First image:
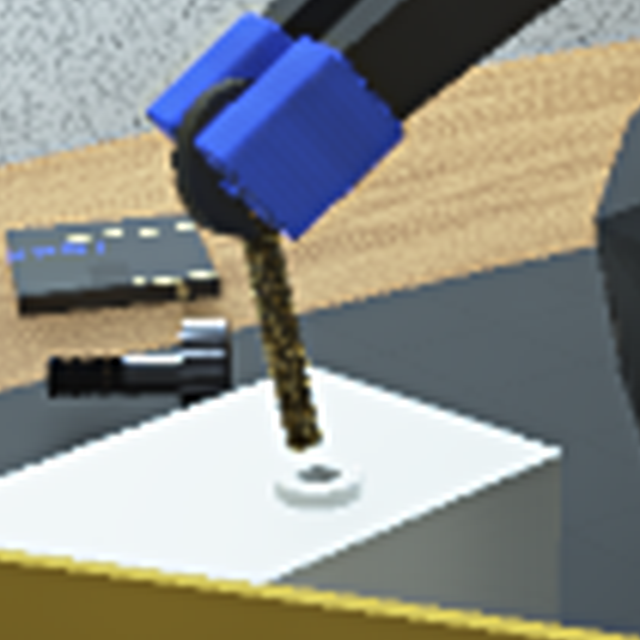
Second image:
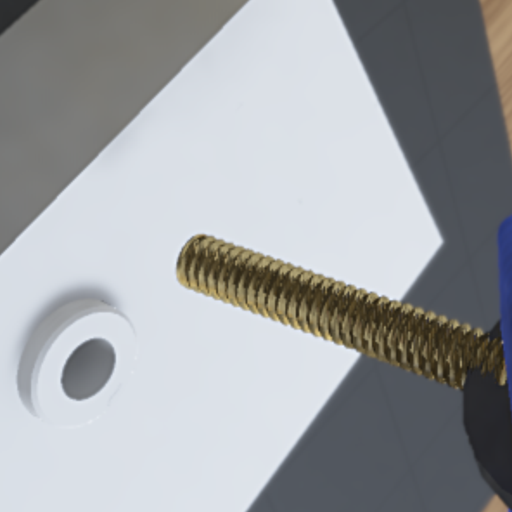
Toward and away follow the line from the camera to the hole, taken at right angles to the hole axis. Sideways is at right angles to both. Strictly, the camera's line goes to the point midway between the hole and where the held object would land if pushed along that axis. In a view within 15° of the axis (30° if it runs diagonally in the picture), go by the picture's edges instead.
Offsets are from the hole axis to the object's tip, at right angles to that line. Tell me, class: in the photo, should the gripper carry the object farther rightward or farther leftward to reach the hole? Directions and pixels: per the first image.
It should carry it farther rightward.
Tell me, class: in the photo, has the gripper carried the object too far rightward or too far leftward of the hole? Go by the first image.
It has carried it too far leftward.
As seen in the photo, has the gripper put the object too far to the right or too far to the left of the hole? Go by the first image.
It has put it too far to the left.
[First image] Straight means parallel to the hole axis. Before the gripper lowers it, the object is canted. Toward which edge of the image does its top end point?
Left
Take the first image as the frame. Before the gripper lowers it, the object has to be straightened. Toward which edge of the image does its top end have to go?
Right
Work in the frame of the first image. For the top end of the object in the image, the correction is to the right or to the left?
right
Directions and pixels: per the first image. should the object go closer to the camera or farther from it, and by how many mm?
farther from the camera, 13.2 mm
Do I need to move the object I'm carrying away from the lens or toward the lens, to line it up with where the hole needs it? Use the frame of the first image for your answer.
I need to move it away from the lens.
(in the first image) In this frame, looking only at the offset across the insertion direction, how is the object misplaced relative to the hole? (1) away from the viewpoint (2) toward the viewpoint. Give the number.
2
